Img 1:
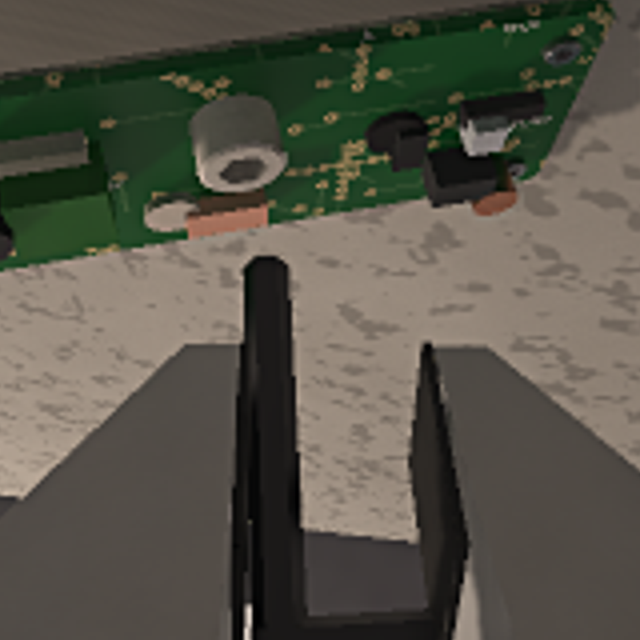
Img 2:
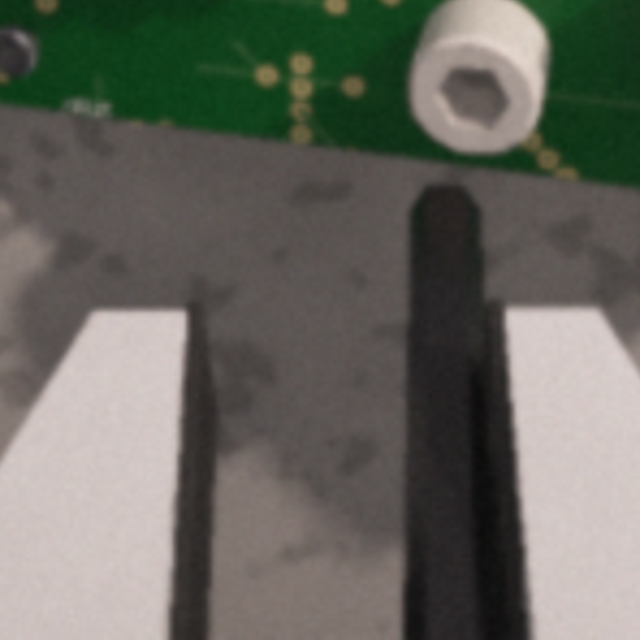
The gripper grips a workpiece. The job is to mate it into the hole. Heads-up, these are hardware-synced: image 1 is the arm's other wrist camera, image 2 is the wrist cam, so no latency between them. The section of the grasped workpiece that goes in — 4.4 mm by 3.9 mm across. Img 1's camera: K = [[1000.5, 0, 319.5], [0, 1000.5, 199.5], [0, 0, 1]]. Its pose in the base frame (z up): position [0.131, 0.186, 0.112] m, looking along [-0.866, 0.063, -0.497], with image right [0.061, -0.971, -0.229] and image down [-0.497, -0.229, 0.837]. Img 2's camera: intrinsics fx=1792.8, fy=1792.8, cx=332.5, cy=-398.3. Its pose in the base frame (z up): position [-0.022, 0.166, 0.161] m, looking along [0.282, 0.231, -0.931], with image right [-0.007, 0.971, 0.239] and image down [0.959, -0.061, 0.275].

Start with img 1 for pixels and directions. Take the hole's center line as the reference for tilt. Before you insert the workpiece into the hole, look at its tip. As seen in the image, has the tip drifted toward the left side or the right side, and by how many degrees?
The right side, 9 degrees
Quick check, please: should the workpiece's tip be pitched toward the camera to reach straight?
Yes
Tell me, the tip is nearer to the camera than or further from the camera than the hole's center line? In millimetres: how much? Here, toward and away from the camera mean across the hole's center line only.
nearer, 0.9 mm
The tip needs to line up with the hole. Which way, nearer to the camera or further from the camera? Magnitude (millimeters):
further, 0.9 mm
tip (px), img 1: [265, 264]
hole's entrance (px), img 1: [243, 171]
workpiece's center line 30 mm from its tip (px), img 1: [278, 592]
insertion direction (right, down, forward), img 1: [-0.22, -0.85, 0.47]
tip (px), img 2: [445, 207]
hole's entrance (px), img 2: [472, 98]
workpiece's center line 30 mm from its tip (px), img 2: [450, 627]
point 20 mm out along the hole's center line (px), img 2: [422, 285]
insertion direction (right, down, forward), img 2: [0.22, -0.27, 0.94]
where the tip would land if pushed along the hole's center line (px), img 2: [471, 109]
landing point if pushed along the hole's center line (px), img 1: [244, 166]
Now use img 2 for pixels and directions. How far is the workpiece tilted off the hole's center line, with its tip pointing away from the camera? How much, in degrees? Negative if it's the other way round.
-1
